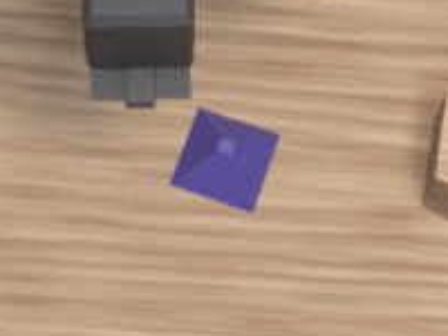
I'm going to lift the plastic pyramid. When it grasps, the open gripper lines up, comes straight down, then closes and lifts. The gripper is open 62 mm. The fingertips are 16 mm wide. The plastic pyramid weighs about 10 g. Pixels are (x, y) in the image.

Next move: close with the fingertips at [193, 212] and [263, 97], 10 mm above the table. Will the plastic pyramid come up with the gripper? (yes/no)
no
